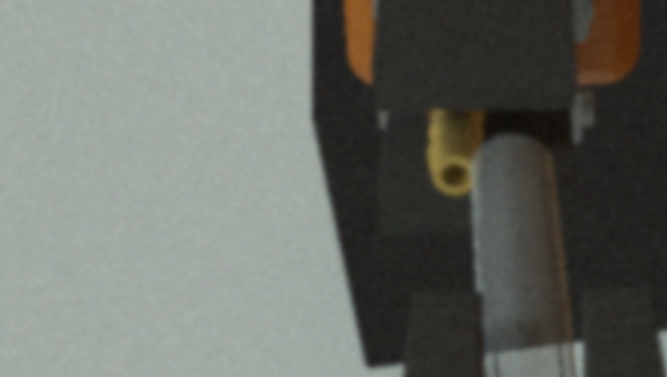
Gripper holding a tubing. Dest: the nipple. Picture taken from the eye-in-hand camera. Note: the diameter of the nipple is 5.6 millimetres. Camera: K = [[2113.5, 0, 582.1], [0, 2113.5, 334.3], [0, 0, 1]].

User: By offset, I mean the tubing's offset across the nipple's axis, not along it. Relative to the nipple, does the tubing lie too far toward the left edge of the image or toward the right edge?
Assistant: It lies too far toward the right edge.
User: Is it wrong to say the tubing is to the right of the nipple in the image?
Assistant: No
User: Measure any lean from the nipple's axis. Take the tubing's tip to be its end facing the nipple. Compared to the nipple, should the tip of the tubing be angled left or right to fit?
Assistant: Right.
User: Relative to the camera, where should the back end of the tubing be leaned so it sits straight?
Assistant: Toward the camera
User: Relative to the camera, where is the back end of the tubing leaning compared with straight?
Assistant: Away from the camera
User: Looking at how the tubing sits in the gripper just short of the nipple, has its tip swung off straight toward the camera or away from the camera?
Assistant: Its tip has swung 3.4° toward the camera.
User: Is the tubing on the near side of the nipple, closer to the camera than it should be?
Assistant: Yes
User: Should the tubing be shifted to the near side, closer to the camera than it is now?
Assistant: No
